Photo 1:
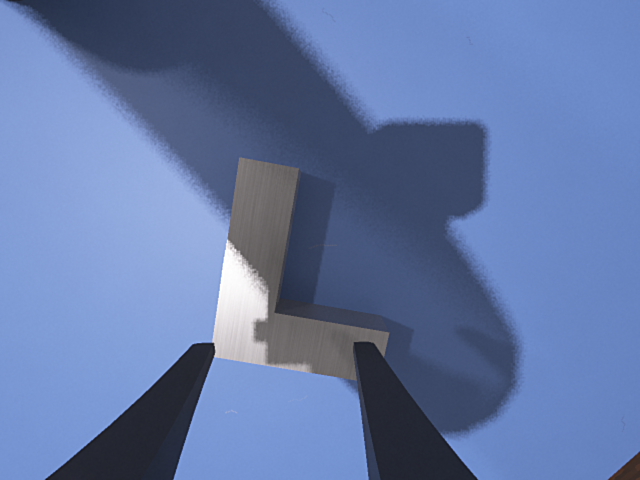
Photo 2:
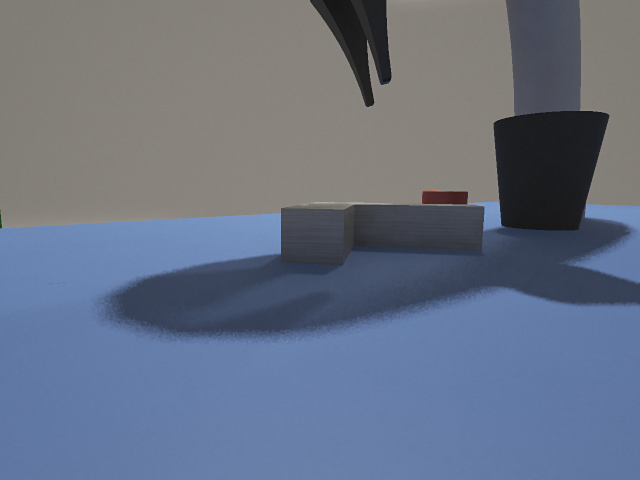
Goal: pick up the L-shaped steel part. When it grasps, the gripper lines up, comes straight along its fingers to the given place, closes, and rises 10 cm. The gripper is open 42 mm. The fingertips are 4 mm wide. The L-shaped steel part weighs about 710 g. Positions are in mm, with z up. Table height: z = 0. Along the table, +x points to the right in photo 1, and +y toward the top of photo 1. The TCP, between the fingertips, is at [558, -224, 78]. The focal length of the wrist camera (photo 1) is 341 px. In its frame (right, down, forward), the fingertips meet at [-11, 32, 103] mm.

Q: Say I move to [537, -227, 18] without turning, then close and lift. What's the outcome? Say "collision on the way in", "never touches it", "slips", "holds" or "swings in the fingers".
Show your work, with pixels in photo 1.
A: Open fingertips: [208, 297] and [295, 297]
Their height above the table: 18 mm
Way in: clear.
The fingers overlap it by 6 mm from their tips.
Width at the pads: 28 mm
Once gripped, the pads press on it about 10° from head-on.
Weight: about 710 g
Center of mass: [283, 290]
The pads can hold that.
Answer: holds
